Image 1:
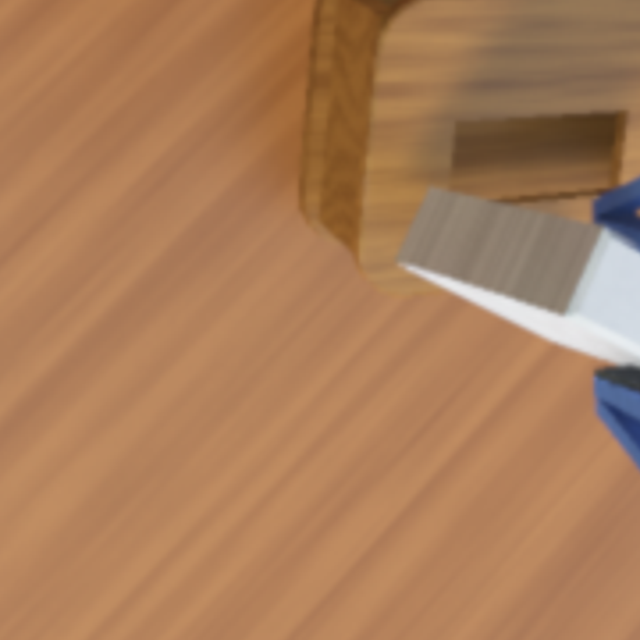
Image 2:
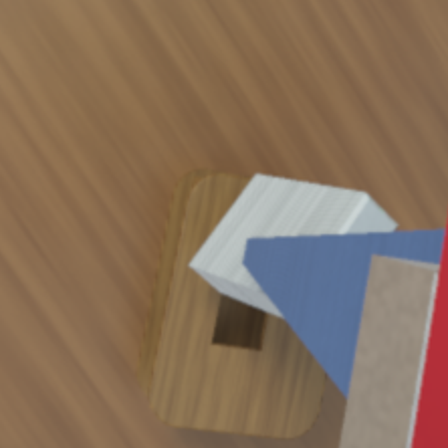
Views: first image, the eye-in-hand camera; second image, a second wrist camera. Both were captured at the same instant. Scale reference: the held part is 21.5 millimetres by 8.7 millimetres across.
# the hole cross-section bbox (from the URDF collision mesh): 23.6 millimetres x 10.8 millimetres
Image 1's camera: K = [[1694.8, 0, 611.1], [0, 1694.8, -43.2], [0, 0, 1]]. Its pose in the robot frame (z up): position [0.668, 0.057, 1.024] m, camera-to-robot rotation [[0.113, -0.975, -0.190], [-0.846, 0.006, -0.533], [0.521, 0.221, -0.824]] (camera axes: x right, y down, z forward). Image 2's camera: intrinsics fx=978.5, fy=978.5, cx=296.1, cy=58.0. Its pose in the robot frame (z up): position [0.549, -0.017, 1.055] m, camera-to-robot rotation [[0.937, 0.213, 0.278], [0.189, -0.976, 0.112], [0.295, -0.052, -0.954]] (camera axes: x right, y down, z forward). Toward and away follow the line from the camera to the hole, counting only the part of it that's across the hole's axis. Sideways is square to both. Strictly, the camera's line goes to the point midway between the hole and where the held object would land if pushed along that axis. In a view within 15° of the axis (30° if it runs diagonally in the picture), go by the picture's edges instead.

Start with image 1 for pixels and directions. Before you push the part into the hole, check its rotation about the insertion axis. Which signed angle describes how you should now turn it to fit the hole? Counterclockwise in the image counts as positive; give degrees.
+29°
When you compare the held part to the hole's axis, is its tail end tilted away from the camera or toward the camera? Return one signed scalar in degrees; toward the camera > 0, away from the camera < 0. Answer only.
9
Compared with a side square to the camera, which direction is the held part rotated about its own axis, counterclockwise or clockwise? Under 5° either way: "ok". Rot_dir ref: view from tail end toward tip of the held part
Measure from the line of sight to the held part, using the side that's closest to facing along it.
Clockwise
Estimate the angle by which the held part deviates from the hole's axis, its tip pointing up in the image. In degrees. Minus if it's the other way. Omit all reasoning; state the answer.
-11
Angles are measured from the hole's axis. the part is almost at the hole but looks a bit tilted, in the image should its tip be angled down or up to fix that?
its tip should be angled up.
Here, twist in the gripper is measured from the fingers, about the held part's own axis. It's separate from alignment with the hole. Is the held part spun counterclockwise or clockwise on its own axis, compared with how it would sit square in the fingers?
Clockwise
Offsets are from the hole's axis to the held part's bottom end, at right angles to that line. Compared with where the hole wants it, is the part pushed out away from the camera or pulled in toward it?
Pulled in
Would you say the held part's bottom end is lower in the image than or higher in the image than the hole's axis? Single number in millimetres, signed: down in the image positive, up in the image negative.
13
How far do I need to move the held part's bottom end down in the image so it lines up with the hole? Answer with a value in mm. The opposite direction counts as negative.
-13
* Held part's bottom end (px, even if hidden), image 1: (487, 263)
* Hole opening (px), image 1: (539, 159)
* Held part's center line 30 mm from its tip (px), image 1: (630, 306)
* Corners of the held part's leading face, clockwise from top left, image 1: (429, 195), (571, 269), (544, 329), (399, 256)
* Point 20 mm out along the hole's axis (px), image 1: (629, 217)
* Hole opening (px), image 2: (247, 289)
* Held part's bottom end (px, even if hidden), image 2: (236, 232)
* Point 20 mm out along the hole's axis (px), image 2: (274, 308)
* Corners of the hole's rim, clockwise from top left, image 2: (233, 227), (283, 236), (261, 351), (210, 344)
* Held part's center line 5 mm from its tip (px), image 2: (249, 235)
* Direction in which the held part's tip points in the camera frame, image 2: [-0.52, 0.02, 0.86]
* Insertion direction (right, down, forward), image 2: [-0.29, 0.05, 0.95]
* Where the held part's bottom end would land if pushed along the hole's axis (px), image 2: (223, 225)
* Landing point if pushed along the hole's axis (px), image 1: (443, 228)
